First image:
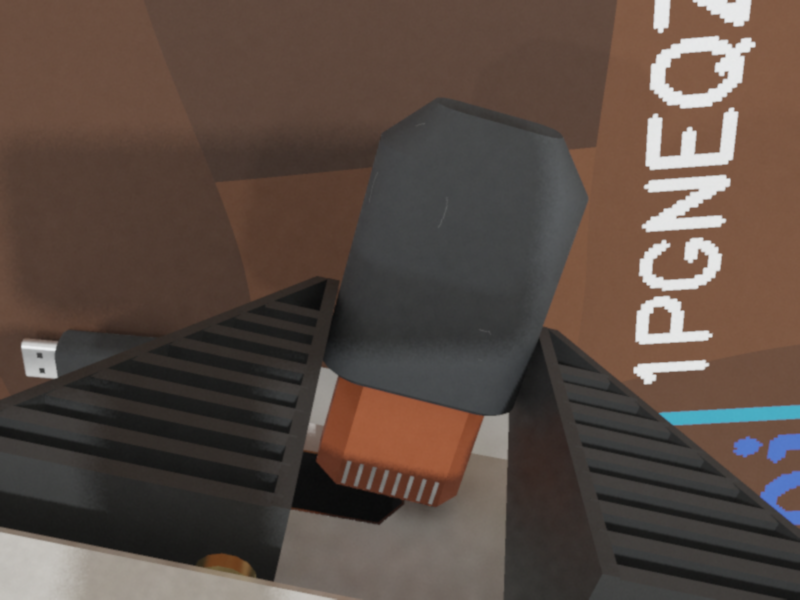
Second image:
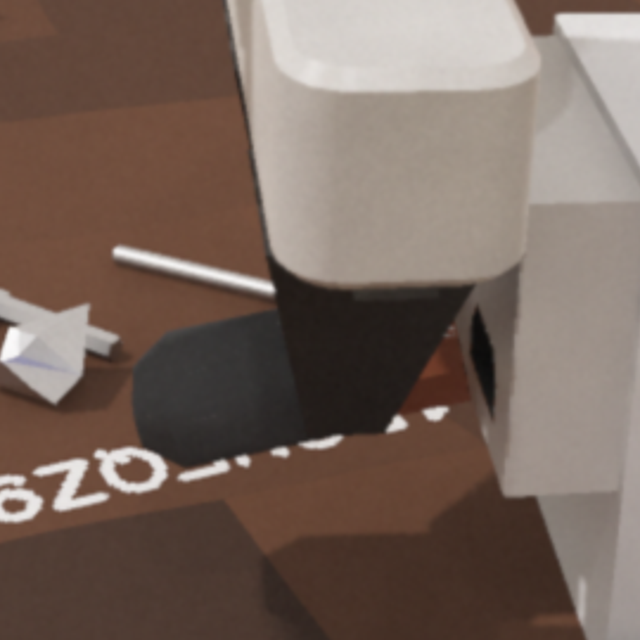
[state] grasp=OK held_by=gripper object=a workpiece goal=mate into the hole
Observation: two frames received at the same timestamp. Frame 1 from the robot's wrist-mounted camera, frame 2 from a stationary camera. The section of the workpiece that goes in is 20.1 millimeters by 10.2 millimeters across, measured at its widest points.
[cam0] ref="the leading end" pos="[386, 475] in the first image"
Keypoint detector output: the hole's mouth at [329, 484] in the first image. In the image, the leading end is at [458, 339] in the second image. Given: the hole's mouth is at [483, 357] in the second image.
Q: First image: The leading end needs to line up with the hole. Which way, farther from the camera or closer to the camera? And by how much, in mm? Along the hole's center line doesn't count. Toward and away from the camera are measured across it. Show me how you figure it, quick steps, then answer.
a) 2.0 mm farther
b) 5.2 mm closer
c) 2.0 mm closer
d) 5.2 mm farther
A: The first image: leading end at [386, 475], hole at [329, 484]
The second image: leading end at [458, 339], hole at [483, 357]
Let g be the gap along the axis, d the offset away from the first image's camera, and s the offset to the right in the first image
s ≈ 7.4 mm
In the first image it looks 3.0 mm out along the axis: 0.7 g + 0.72 d - 0.03 s = 3.0
In the second image it looks 3.8 mm out along the axis: 0.98 g + 0.12 d + 0.14 s = 3.8
Solving: g = 2.6 mm, d = 2.0 mm
Final answer: c

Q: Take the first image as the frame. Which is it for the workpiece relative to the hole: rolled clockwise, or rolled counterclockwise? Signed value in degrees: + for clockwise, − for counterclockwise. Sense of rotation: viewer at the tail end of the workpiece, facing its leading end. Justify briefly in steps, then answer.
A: Across its leading end, its midline runs from [316, 458] to [455, 492]
Matched to the hole, that would run from [316, 460] to [455, 491]
So it's rolled about 2° clockwise
Final answer: 2

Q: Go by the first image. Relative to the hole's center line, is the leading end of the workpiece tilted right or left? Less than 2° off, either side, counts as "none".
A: none

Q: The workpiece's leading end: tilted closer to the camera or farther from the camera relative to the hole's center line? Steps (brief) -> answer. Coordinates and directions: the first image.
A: If it were straight, the workpiece would be seen about 46° from end-on
It's seen about 59° from end-on
Its tail end leans 59 - 46 = 13° farther from the camera, so its leading end points closer to the camera
Final answer: closer
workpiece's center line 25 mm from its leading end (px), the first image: [436, 316]
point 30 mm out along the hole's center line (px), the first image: [373, 313]
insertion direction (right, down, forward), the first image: [-0.22, 0.80, 0.56]
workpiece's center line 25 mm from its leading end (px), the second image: [304, 371]
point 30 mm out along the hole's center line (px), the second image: [291, 365]
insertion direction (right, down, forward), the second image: [0.98, -0.03, 0.18]
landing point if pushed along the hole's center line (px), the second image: [474, 338]
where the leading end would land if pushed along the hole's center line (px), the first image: [382, 488]
